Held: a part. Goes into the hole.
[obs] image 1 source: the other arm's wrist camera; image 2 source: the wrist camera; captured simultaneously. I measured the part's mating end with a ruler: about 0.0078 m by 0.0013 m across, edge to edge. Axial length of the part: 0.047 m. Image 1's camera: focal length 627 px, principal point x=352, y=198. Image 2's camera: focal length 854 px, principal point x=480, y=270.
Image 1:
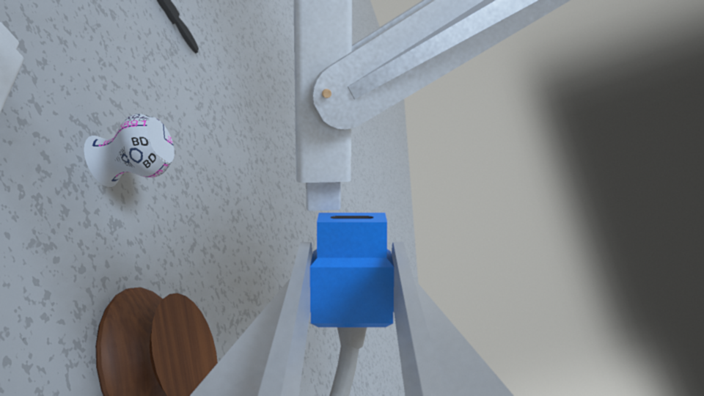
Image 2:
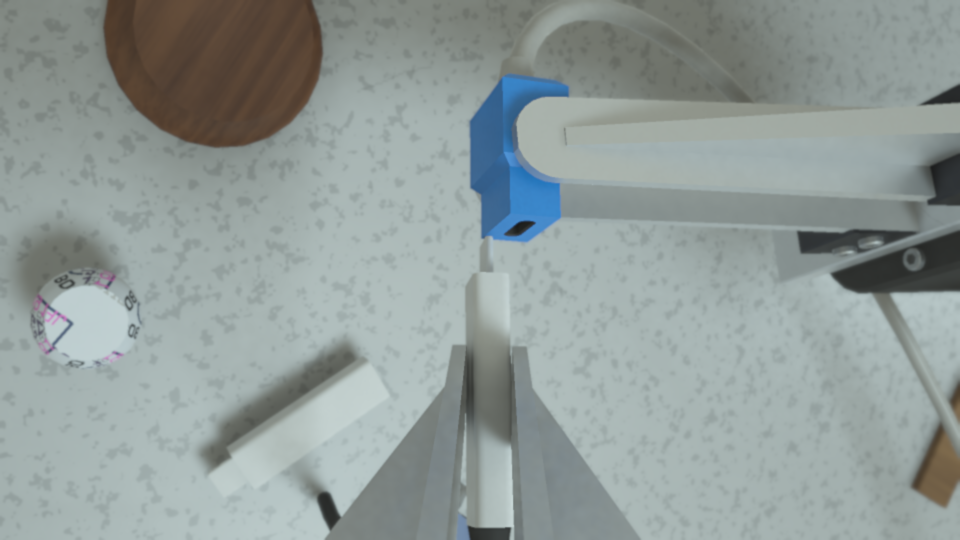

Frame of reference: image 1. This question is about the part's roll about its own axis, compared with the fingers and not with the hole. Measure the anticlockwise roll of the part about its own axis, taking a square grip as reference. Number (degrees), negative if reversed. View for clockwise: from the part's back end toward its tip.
-9

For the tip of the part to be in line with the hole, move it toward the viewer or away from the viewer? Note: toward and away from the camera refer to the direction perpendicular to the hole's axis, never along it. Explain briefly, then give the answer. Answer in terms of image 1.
Image 1: tip at x=323, y=209, hole at x=352, y=217
Image 2: tip at x=486, y=241, hole at x=519, y=228
Let g be the gap along the axis, d the offset away from image 1's camera, and s the offset to the right in image 1
s ≈ -6.3 mm
In image 1 it looks 1.7 mm out along the axis: 0.97 g + 0.24 d + 0.01 s = 1.7
In image 2 it looks -5.8 mm across the axis (right is positive): -0.94 d + 0.33 s = -5.8
Solving: g = 0.8 mm, d = 4.0 mm
Answer: Toward

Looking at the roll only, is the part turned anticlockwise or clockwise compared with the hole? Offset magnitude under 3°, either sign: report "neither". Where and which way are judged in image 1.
Anticlockwise
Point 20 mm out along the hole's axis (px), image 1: x=352, y=125
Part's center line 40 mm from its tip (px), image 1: x=322, y=25
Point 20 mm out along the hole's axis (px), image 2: x=521, y=348
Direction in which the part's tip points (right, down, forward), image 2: [-0.01, -0.97, 0.25]
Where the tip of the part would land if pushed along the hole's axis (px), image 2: x=485, y=237
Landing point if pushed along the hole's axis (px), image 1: x=323, y=213
